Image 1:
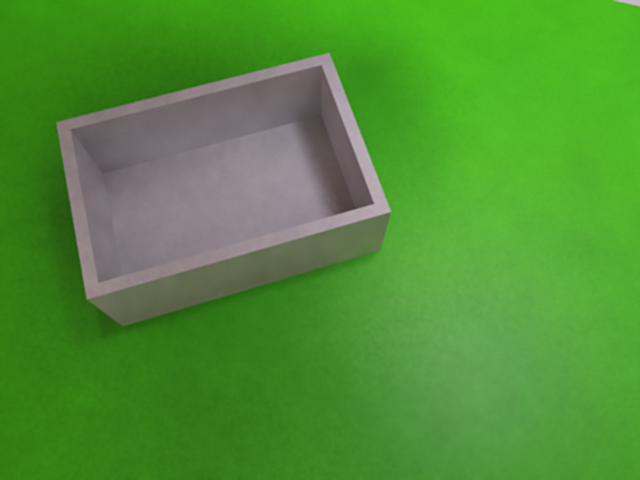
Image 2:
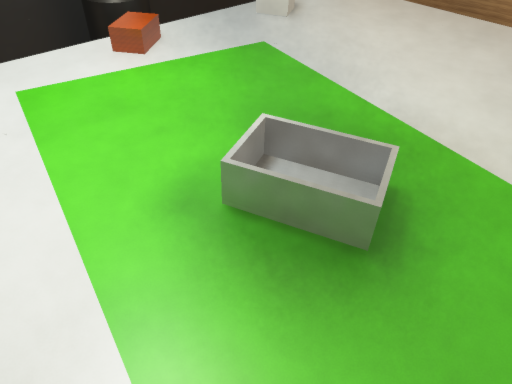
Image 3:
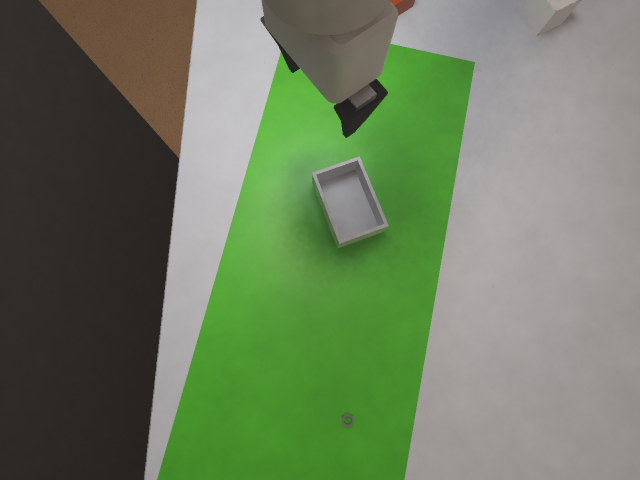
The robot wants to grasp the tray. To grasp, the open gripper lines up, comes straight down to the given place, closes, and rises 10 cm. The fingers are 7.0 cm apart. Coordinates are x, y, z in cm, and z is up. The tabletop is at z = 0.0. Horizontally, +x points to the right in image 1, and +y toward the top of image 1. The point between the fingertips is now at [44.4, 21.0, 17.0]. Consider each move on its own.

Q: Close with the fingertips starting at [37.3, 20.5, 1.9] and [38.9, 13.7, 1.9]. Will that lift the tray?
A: Yes

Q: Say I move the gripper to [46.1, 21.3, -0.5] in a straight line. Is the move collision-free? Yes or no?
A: No

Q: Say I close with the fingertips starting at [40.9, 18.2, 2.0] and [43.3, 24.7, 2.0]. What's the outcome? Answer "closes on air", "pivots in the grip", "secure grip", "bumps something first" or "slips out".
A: secure grip

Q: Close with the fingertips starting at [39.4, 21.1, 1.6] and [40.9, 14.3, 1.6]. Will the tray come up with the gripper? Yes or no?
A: Yes

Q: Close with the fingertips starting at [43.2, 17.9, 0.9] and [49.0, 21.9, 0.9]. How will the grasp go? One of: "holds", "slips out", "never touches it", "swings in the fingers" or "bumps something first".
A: holds

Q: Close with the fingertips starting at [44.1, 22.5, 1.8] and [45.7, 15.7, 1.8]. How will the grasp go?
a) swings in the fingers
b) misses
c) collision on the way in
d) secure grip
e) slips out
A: e
